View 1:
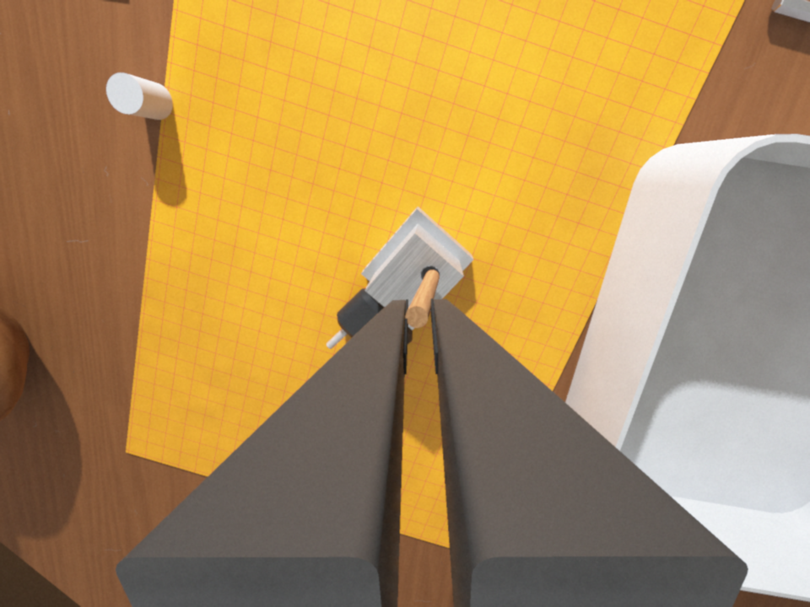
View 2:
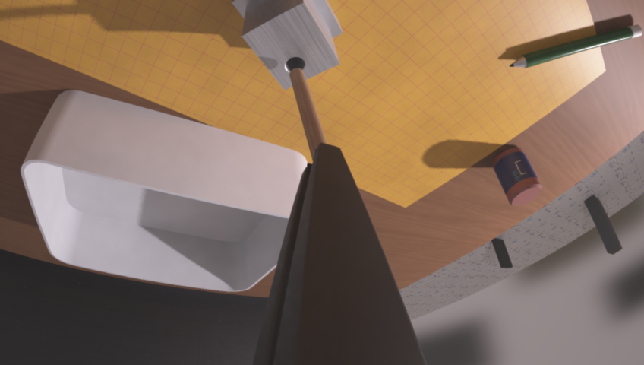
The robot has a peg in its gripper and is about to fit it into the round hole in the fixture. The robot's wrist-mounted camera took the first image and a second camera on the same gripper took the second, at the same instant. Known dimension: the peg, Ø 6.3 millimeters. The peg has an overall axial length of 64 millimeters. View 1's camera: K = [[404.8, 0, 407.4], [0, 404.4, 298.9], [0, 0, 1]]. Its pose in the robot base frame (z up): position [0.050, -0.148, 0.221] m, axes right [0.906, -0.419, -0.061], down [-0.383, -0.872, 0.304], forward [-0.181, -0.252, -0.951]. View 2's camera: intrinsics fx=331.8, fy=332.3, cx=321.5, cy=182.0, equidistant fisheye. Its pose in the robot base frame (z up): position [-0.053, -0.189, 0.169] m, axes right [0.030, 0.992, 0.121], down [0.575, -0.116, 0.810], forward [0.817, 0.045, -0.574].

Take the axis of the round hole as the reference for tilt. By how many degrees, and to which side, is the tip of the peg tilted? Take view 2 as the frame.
6° to the left
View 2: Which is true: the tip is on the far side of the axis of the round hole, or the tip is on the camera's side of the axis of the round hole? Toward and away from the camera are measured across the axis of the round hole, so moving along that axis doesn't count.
Far side
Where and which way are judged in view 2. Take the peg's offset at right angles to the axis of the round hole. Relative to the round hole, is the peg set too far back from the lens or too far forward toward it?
Too far back from the lens, 1.1 mm.
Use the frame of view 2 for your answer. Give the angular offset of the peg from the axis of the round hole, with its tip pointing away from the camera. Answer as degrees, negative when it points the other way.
1
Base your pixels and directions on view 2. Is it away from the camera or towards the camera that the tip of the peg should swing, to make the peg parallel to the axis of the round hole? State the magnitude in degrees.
Towards, 1 degree
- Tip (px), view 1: (432, 277)
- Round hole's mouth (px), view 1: (430, 275)
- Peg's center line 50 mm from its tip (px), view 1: (421, 304)
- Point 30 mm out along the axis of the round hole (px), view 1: (429, 295)
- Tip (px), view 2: (296, 74)
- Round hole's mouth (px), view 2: (295, 65)
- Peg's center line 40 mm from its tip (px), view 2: (315, 138)
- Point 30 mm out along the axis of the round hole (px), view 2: (300, 110)
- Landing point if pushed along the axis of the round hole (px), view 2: (295, 67)
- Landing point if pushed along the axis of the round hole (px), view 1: (432, 274)
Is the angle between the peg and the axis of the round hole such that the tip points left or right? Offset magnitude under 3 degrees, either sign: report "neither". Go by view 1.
Right
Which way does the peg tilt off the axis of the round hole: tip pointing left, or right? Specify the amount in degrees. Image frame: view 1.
Right, 4 degrees
